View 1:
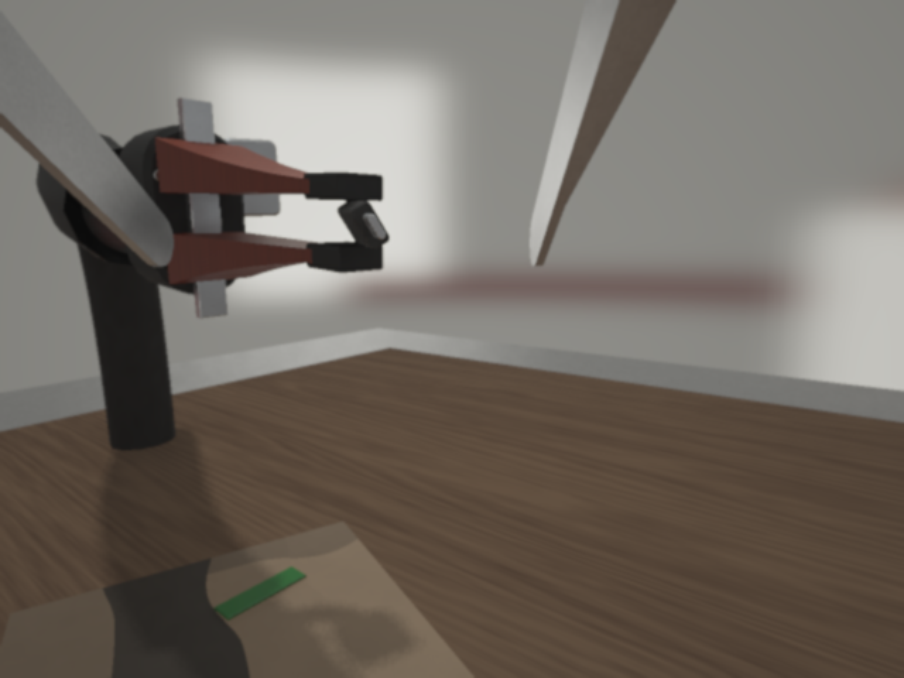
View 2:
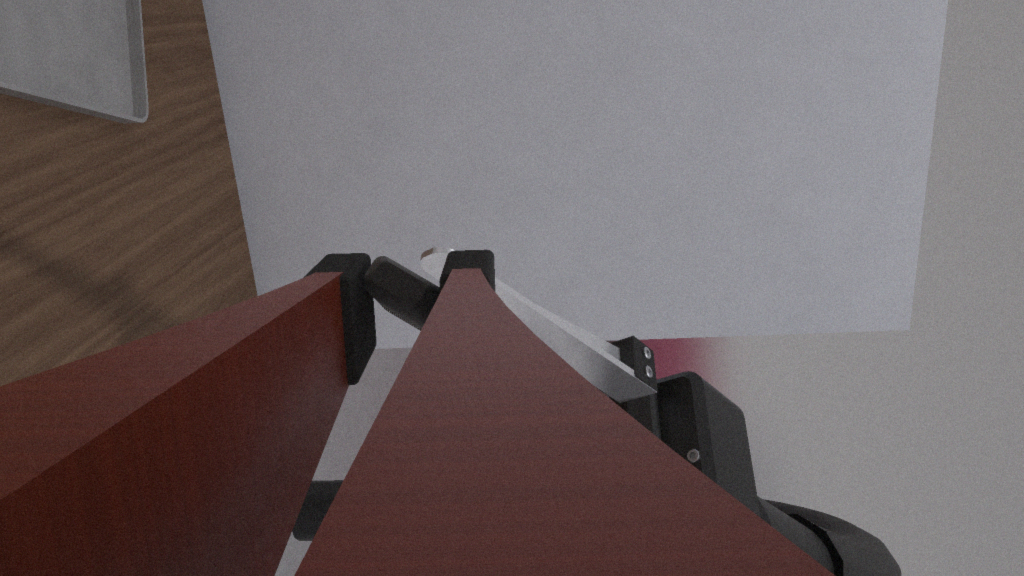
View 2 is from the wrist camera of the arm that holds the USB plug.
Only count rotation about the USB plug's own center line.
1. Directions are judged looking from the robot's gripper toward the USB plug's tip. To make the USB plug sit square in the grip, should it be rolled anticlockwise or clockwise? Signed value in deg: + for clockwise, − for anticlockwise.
-32
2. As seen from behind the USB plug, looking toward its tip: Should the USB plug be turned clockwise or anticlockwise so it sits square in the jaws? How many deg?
32 degrees anticlockwise
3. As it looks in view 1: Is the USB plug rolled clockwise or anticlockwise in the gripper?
anticlockwise
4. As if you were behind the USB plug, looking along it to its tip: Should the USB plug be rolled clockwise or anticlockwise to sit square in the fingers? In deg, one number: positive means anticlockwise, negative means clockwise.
32
